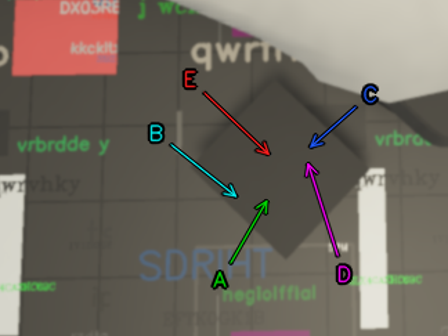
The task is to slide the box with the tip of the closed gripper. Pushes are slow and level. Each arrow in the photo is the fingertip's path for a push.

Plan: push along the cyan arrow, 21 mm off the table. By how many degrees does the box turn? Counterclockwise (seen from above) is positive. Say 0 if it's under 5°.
25
